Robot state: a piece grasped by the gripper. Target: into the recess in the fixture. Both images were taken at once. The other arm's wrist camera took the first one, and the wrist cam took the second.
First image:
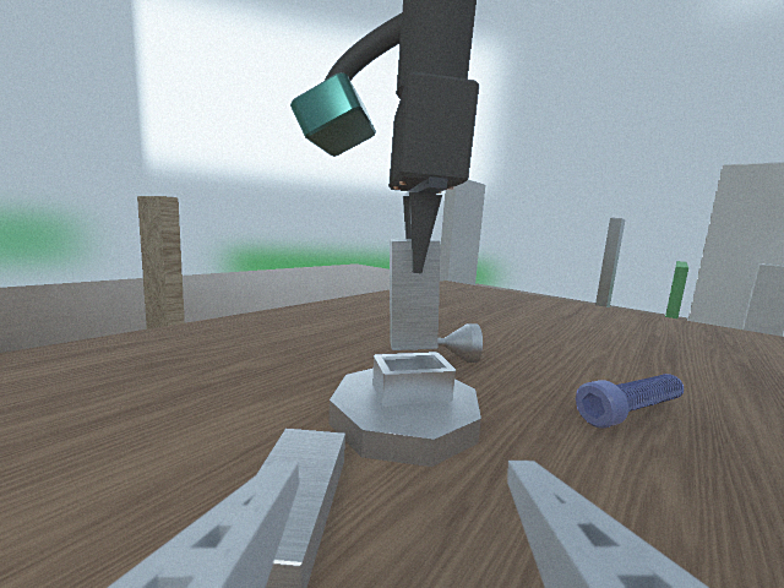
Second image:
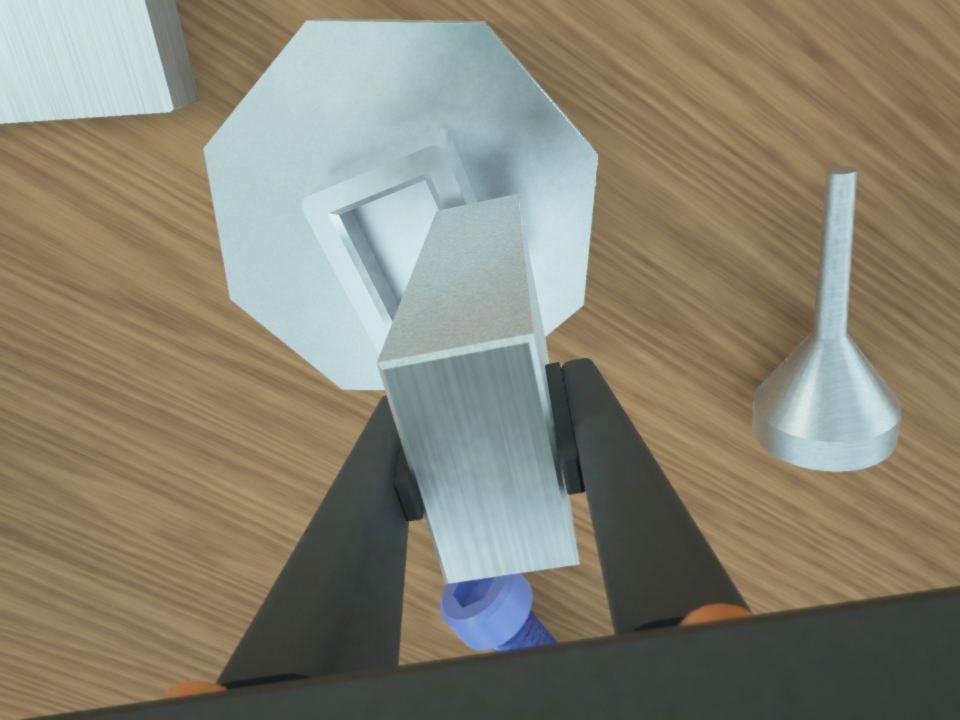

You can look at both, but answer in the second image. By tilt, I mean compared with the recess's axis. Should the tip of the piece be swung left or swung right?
It should be swung left.
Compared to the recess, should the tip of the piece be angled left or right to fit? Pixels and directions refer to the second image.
Left.
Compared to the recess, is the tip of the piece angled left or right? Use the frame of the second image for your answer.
Right.
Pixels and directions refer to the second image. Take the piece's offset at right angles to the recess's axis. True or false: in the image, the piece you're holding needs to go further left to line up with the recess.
True
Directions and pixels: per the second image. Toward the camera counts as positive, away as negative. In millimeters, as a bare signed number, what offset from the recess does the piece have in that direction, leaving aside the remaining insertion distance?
4
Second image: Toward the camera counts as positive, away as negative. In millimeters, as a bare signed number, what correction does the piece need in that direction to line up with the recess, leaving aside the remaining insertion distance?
-4
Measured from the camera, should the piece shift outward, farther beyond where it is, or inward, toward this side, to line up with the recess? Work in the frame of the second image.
Outward
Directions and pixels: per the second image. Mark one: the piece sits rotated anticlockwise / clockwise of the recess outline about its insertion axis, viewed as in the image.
clockwise
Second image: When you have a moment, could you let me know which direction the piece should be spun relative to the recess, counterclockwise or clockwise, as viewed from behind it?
Counterclockwise
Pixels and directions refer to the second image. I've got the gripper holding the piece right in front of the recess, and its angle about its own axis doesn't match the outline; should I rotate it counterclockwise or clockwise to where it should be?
Rotate it 9° counterclockwise.
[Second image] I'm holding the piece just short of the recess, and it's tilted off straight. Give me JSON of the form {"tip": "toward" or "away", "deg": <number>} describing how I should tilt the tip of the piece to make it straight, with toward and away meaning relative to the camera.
{"tip": "toward", "deg": 3}
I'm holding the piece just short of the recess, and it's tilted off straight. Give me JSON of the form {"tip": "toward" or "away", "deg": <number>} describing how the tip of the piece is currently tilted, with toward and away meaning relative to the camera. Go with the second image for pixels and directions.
{"tip": "away", "deg": 3}
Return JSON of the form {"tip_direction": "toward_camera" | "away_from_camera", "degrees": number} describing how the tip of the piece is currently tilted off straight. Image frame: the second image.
{"tip_direction": "away_from_camera", "degrees": 3}
